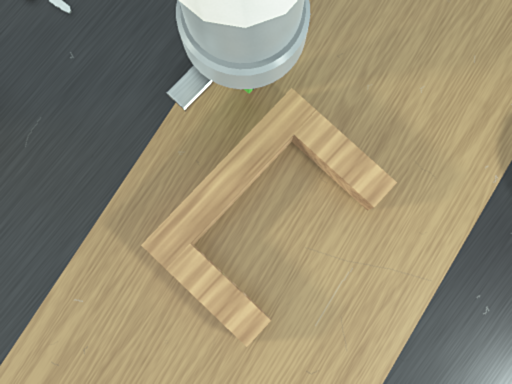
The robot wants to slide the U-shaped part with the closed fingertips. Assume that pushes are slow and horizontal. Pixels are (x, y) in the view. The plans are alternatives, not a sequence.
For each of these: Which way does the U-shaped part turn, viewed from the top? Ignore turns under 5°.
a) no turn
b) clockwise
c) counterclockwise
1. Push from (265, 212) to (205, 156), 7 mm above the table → a
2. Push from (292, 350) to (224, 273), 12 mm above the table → b
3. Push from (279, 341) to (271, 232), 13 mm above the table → a
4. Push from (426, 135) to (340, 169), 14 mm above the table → a
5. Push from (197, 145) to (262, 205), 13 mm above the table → a
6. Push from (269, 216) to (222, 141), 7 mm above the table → a
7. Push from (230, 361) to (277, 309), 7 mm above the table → c
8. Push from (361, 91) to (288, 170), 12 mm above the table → a
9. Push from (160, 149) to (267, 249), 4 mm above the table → c
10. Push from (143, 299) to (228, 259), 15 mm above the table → c
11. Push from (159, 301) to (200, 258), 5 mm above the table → a
